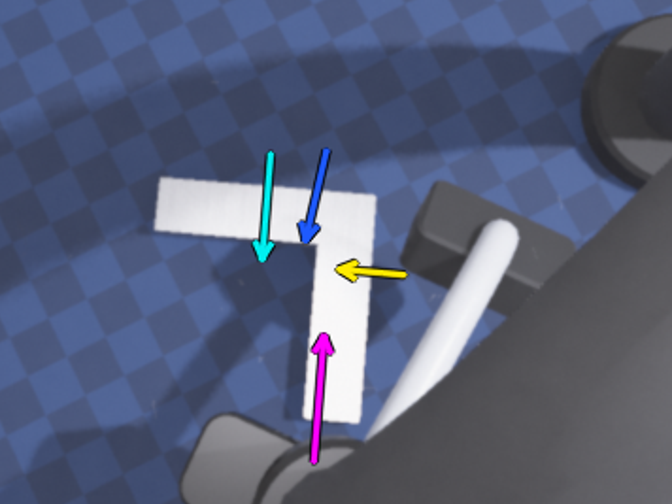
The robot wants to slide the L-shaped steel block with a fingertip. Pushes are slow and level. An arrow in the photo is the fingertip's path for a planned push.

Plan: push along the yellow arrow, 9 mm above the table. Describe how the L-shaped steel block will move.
It slides along with almost no turn.
